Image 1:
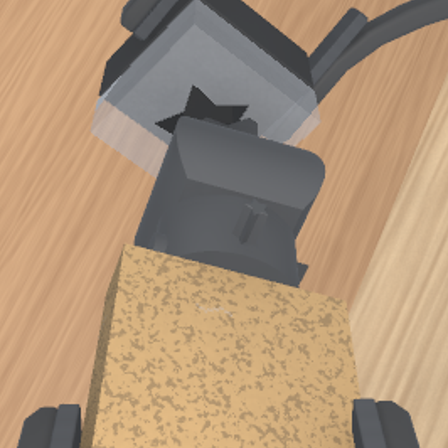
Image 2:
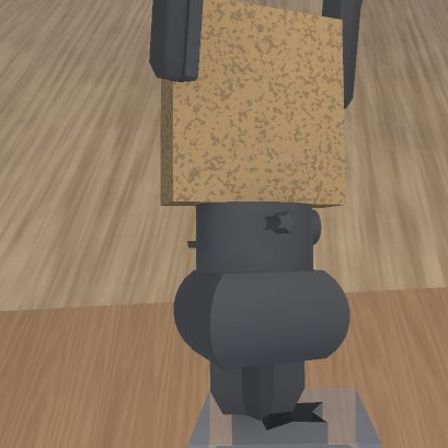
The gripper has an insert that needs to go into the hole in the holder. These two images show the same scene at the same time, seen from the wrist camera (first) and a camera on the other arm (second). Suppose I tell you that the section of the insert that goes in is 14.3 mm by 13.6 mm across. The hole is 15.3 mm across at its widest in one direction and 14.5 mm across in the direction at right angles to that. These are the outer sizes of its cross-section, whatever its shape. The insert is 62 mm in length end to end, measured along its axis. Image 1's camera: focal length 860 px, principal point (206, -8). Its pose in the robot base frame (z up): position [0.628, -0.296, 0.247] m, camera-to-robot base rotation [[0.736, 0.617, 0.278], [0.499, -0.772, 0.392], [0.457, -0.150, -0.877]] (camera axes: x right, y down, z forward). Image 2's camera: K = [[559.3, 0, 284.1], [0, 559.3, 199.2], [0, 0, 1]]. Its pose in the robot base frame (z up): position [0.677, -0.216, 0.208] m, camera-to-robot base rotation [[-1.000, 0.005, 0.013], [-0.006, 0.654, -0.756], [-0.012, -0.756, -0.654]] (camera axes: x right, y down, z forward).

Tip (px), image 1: (227, 141)
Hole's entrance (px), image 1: (205, 127)
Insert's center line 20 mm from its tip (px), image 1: (226, 231)
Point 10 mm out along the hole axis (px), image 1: (204, 166)
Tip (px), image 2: (257, 409)
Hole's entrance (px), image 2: (283, 412)
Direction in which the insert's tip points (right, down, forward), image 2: [0.01, 1.00, -0.08]
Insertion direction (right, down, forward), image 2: [0.00, 1.00, -0.04]
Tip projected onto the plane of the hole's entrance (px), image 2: (257, 413)
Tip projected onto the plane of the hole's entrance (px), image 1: (227, 138)
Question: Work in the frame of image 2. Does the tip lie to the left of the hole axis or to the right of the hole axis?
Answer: Left
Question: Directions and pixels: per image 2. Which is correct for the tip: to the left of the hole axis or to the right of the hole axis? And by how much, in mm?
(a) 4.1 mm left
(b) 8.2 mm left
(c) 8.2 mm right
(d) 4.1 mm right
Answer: a
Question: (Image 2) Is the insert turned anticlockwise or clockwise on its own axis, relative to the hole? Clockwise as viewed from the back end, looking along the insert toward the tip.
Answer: Anticlockwise
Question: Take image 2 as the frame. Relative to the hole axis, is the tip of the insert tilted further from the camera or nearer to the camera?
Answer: Nearer
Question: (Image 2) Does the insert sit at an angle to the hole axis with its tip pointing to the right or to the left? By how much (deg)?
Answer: 0 degrees
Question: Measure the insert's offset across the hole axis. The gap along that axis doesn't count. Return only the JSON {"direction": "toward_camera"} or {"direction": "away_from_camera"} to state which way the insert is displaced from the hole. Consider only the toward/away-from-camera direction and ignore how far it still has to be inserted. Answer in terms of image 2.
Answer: {"direction": "toward_camera"}
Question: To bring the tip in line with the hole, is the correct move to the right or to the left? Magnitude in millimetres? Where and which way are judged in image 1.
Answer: 3.5 mm left
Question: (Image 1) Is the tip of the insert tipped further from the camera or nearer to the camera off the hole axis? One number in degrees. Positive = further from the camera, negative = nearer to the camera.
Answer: -2
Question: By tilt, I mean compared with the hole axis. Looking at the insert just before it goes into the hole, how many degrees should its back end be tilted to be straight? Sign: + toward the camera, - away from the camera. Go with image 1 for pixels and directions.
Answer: +2°
